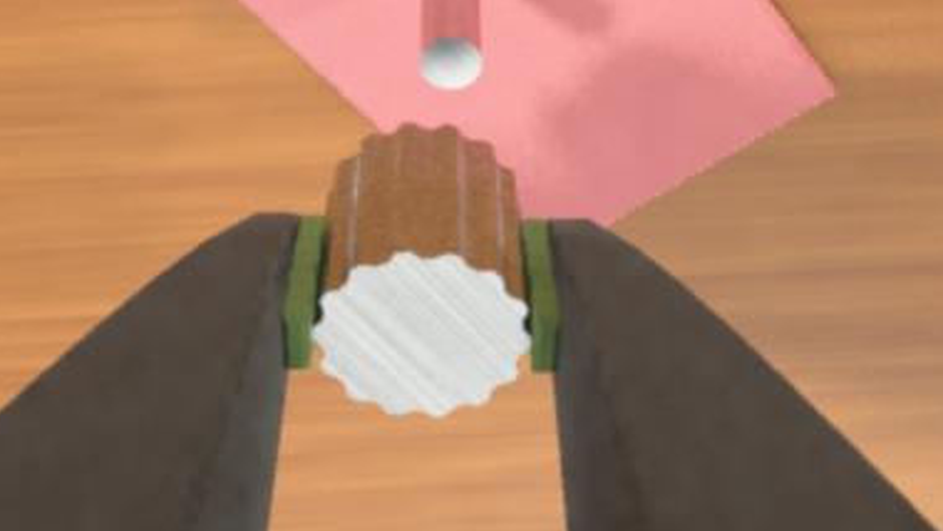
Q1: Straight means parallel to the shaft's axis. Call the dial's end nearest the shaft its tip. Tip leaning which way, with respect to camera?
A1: Away from the camera.
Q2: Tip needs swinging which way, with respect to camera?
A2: Toward the camera.
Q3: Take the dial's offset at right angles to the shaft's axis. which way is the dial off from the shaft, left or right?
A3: left
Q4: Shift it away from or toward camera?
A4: Toward
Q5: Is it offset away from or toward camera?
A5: Away
